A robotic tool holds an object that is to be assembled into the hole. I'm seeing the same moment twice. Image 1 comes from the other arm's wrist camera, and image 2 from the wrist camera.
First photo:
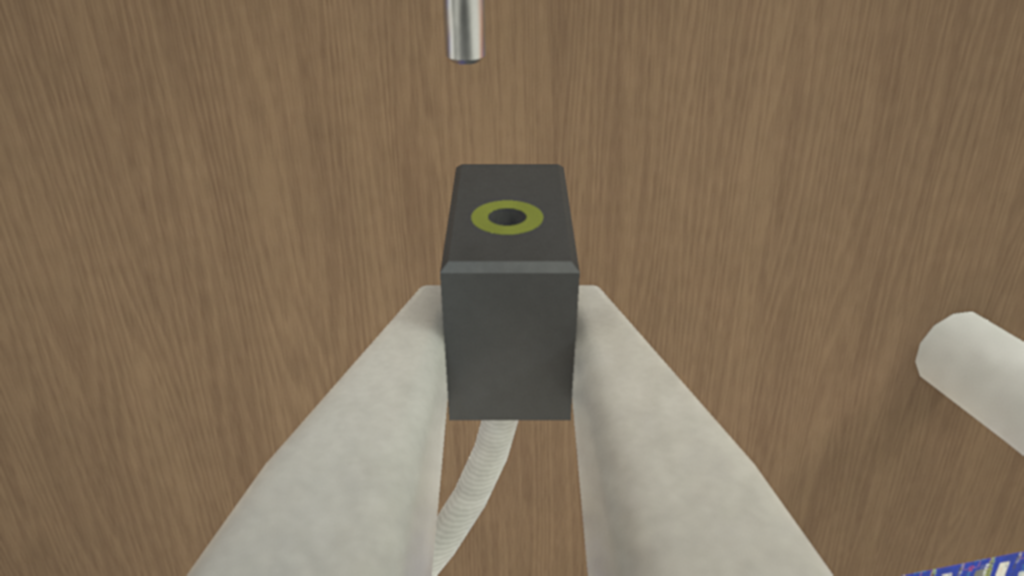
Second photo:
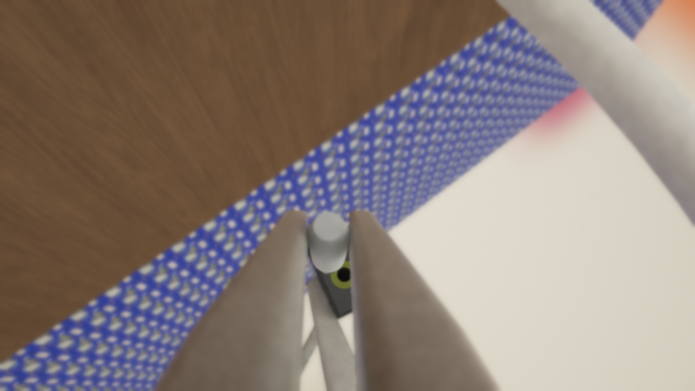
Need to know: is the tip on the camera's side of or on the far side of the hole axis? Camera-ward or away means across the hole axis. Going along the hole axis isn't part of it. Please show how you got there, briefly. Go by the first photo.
Tip at (465, 60), hole at (507, 217)
Gap along the axis ≈ 16.4 mm
Pushed straight in, it lands at (470, 208)
Its miss has a component of 8.9 px away from the camera
Scale that way ≈ 4.18 px/mm
Offset = 8.9 / 4.18 = 2.1 mm
Final answer: far side
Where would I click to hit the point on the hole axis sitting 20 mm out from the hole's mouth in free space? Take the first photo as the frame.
(506, 27)
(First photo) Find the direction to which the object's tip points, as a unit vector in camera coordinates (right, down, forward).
[0.00, 0.84, 0.55]
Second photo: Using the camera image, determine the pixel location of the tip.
(328, 266)
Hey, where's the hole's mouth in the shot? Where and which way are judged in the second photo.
(344, 274)
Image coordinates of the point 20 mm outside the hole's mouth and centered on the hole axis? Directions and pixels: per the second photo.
(346, 265)
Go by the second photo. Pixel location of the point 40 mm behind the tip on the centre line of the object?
(328, 235)
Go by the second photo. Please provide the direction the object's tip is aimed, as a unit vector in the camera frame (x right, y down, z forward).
[-0.04, 0.27, 0.96]
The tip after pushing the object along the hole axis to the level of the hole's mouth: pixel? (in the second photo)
(328, 274)
